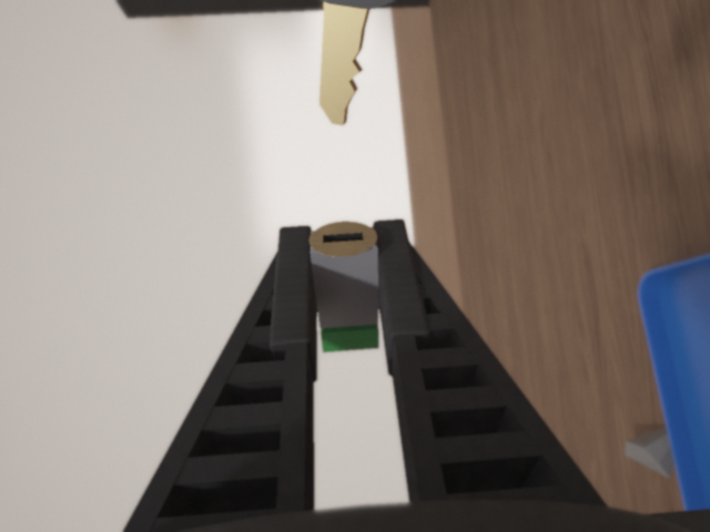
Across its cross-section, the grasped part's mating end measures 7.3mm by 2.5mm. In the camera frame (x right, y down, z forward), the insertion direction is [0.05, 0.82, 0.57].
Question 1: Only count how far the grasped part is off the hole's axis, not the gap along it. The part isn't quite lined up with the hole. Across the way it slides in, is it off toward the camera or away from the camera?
away

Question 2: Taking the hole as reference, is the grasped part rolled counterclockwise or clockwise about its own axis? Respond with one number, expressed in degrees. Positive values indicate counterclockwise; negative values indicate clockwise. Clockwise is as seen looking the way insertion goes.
-20

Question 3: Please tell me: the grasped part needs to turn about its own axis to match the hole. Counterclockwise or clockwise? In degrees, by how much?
Counterclockwise, 20°

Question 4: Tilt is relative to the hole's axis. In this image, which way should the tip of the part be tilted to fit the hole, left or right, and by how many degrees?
Right, 8 degrees

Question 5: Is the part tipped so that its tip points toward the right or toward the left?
Its tip points toward the left.
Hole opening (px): (343, 237)
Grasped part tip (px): (339, 122)
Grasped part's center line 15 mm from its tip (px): (346, 31)
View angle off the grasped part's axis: 71°
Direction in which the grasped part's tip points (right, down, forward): [-0.10, 0.81, 0.58]
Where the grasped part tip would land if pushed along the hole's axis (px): (345, 222)
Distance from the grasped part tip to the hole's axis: 6 mm
